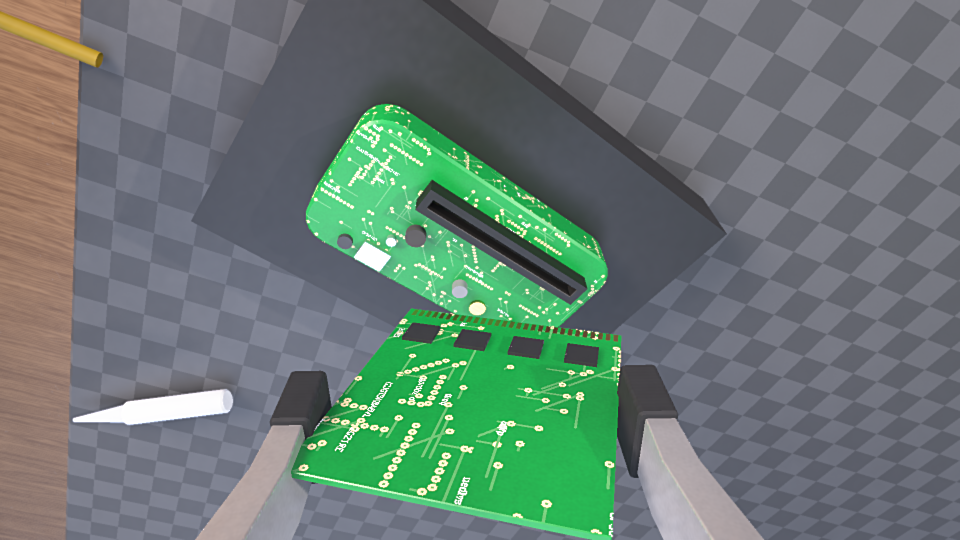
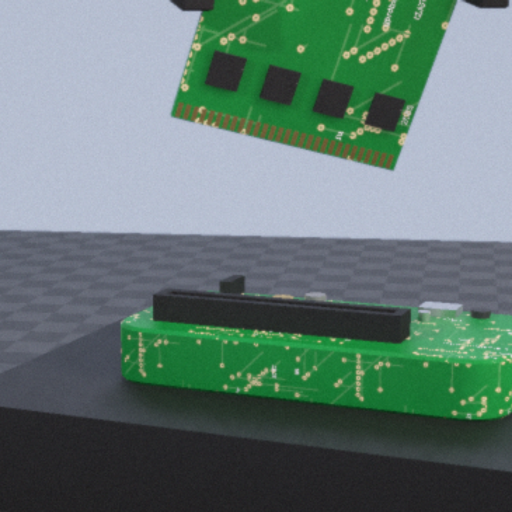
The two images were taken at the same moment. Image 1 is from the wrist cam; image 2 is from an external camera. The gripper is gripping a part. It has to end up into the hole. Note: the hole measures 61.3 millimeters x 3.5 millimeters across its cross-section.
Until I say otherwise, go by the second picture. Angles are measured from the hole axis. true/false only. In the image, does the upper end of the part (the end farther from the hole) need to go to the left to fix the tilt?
true

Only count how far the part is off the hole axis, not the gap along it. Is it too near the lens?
Yes

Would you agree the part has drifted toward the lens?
Yes

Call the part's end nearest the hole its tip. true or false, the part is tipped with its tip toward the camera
false

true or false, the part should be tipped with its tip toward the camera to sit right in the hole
true

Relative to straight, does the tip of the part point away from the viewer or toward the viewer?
away

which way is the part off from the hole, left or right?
right

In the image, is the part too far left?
No

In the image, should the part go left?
Yes
